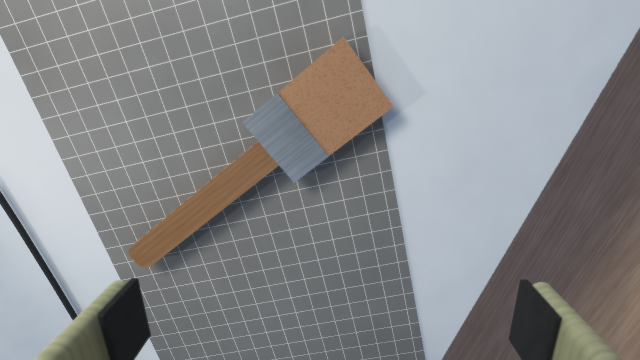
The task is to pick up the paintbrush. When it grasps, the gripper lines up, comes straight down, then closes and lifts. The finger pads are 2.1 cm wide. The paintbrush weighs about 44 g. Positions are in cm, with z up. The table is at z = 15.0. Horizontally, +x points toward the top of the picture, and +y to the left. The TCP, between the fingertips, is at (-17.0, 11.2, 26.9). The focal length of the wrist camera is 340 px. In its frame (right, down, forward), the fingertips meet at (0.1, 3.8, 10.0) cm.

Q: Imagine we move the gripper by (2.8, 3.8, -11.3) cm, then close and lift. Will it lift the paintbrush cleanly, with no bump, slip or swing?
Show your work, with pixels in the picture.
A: Open fingertips: (174, 138) and (357, 135)
Their height above the table: 0.6 cm
Way in: a finger hits the paintbrush at (358, 133).
Answer: No.

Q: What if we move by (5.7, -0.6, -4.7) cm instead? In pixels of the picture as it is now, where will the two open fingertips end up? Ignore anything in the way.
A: (201, 98) and (493, 92)

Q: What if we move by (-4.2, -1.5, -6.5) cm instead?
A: (252, 289) and (463, 290)

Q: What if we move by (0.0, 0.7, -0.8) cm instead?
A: (138, 289) and (477, 290)
